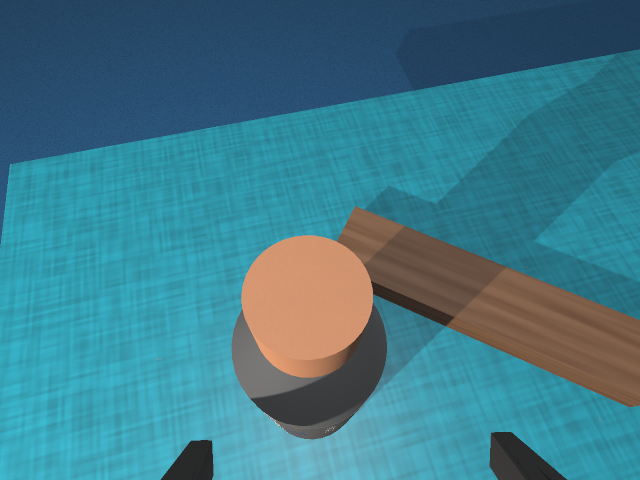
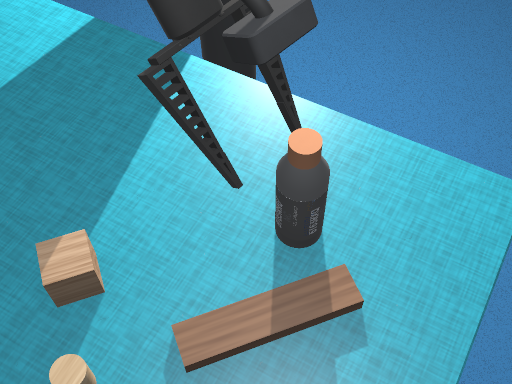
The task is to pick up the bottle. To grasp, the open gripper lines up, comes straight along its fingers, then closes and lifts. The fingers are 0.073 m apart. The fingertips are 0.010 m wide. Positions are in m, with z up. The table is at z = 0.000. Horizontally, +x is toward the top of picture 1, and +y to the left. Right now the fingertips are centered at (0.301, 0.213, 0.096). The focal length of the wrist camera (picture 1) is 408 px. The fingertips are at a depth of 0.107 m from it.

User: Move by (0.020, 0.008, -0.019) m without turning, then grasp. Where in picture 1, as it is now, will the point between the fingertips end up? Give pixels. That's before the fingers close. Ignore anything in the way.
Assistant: (320, 384)

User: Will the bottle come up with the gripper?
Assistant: Yes

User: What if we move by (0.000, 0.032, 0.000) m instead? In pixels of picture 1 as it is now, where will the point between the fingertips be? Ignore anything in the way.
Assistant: (231, 453)

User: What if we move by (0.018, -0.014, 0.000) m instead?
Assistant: (398, 381)

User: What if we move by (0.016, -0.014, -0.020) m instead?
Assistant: (389, 397)

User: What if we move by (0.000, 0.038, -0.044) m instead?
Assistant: (235, 454)

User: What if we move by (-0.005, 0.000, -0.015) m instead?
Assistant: (349, 474)

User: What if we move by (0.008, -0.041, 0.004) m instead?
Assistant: (505, 418)

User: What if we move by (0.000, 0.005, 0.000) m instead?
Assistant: (332, 453)
